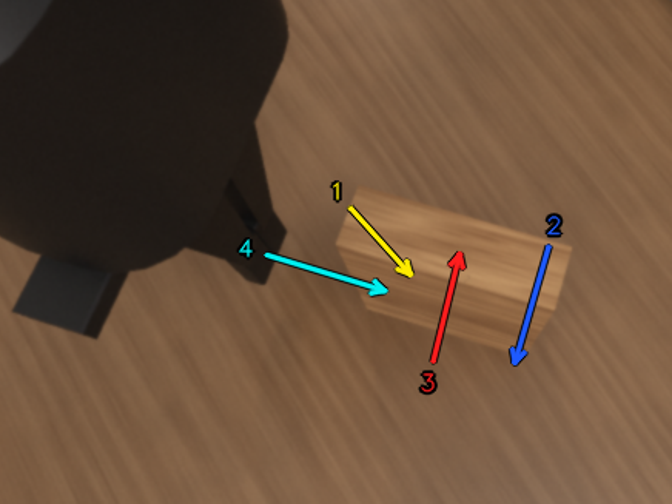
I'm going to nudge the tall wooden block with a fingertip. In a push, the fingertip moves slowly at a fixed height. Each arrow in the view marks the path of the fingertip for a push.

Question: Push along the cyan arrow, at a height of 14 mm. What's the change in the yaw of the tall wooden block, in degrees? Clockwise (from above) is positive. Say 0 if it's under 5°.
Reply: 0
